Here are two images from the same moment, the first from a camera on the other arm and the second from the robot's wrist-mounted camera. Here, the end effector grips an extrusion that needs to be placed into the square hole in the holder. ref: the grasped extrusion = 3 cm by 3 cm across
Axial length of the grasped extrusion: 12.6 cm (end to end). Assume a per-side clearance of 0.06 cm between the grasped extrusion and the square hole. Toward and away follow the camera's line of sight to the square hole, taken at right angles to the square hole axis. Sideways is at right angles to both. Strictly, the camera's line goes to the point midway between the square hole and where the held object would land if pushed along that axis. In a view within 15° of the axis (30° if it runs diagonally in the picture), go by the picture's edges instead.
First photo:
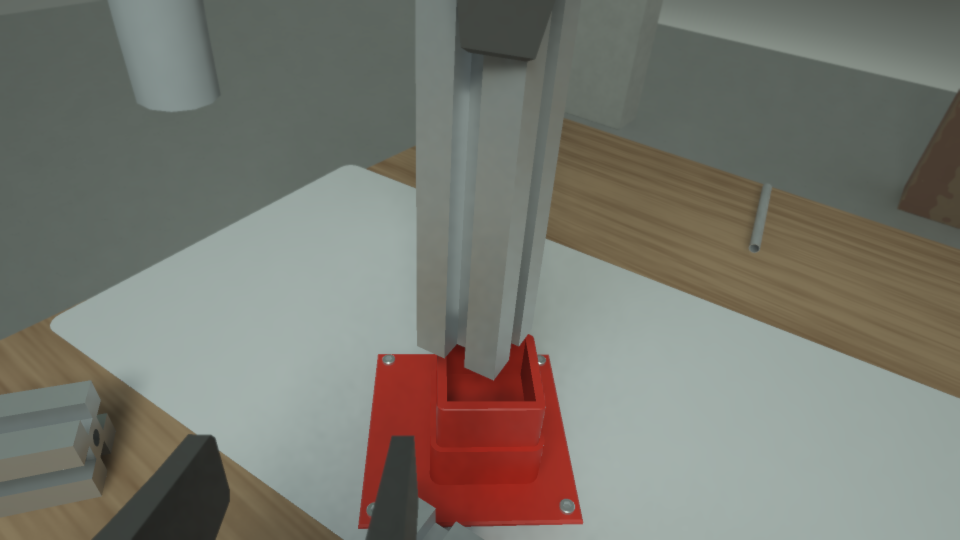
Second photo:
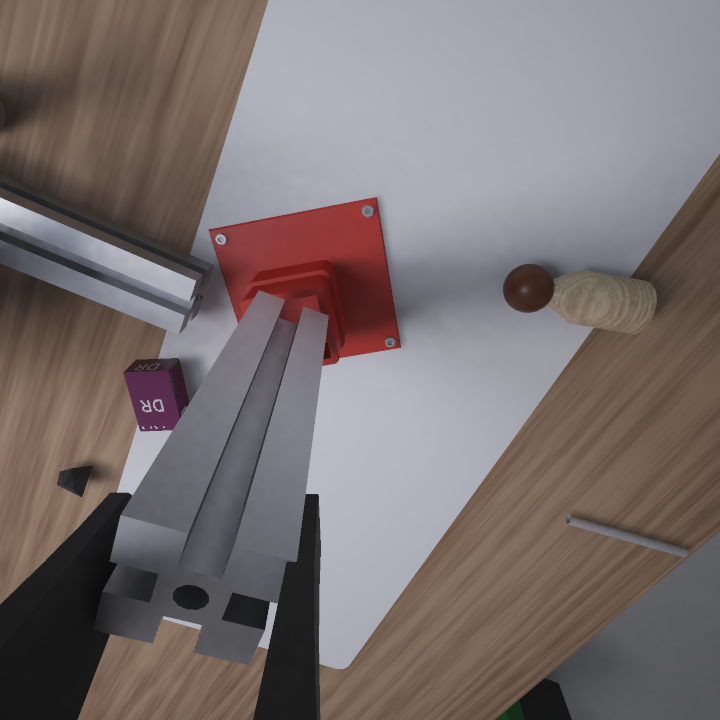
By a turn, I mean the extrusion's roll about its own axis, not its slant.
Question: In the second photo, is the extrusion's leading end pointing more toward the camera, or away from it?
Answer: Away
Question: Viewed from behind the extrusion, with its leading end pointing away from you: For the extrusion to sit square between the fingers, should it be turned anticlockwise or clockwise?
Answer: Anticlockwise
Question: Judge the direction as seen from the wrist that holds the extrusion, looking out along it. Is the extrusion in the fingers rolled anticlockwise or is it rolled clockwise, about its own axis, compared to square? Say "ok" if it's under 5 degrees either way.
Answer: Clockwise
